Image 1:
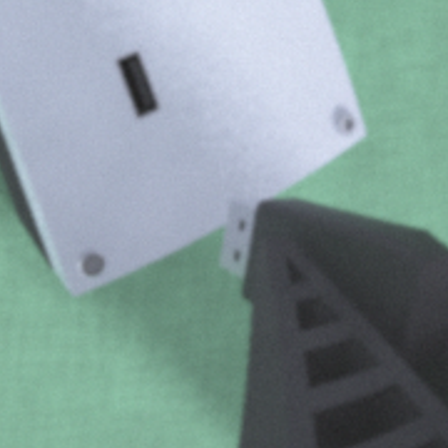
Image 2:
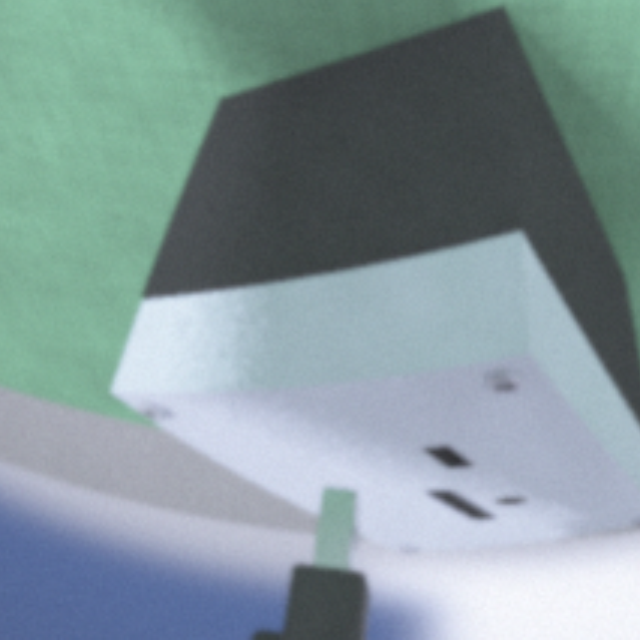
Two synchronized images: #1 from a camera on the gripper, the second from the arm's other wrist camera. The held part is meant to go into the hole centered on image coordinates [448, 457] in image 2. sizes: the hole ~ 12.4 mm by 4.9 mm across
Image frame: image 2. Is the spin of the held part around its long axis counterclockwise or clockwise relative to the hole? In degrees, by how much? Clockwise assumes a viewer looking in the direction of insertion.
26.4 degrees clockwise
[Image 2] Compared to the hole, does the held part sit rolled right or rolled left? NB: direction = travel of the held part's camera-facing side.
right
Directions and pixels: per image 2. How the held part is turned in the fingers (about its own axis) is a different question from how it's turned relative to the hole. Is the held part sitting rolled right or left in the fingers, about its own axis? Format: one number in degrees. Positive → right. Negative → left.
3.8
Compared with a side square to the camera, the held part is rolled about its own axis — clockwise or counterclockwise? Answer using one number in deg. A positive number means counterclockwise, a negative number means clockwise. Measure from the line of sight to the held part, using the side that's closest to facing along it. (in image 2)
5.4
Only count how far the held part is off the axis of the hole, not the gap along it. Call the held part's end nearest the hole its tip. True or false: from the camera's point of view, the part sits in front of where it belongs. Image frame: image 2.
True
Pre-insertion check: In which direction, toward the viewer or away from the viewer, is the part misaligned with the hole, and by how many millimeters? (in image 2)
Toward the viewer, 26 mm
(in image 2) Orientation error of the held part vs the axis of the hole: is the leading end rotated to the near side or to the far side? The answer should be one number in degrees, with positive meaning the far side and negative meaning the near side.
2.1
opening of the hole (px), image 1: (138, 84)
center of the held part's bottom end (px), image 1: (235, 232)
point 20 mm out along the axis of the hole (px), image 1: (177, 79)
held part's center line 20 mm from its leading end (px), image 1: (298, 260)
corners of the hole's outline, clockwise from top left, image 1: (116, 60), (137, 51), (159, 108), (138, 118)
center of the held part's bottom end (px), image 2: (343, 500)
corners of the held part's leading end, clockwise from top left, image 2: (323, 485), (357, 489), (361, 514), (330, 510)
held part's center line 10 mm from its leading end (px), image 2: (335, 565)
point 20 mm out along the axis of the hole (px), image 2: (446, 559)
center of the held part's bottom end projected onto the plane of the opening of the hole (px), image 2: (354, 396)
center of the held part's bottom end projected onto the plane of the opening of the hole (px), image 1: (195, 216)
